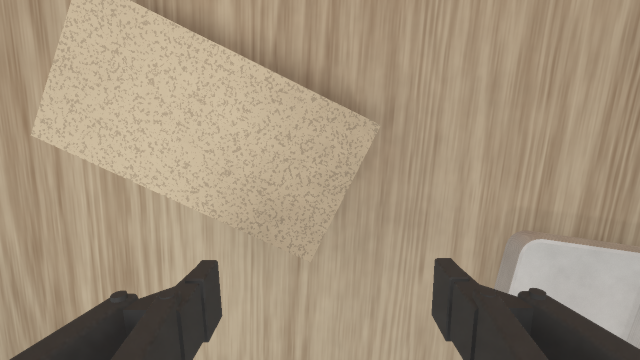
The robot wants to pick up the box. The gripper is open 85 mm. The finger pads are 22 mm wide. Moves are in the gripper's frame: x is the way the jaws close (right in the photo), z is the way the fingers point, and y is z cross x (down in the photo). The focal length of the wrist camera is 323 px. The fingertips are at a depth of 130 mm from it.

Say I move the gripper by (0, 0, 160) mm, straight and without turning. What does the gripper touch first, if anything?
The box

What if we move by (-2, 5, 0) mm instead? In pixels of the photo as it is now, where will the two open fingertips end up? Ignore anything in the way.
(217, 299) and (427, 298)

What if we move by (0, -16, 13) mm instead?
(227, 238) and (424, 236)
